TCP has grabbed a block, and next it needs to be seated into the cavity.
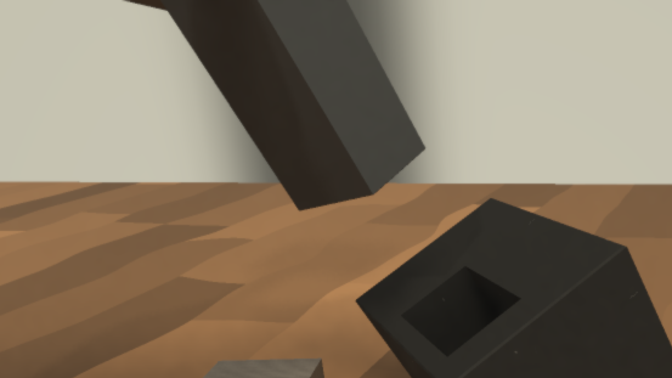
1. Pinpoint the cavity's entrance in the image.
[457, 307]
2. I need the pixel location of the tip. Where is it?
[360, 181]
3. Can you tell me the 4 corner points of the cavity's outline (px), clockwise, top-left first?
[400, 315], [465, 265], [521, 298], [447, 357]
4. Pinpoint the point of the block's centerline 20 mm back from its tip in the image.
[318, 109]
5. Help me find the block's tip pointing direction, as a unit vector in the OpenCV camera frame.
[0.45, 0.77, 0.45]
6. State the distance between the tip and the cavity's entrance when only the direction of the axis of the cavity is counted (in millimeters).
40.2
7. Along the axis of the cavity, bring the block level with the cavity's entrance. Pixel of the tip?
[438, 299]
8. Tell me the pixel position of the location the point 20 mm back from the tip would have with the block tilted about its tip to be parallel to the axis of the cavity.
[315, 111]
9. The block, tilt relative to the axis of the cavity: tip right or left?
Left
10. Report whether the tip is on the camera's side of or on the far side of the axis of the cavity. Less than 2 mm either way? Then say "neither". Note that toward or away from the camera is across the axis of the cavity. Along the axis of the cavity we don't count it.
Far side
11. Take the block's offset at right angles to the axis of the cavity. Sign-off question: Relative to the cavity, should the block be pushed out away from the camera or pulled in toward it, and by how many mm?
In toward the camera, 10.1 mm
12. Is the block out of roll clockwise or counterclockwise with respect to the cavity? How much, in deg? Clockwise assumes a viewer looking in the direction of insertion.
27 degrees counterclockwise
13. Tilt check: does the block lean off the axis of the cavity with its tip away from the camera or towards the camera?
Towards
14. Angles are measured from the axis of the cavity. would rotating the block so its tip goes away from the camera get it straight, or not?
yes
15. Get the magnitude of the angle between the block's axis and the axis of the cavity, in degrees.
4
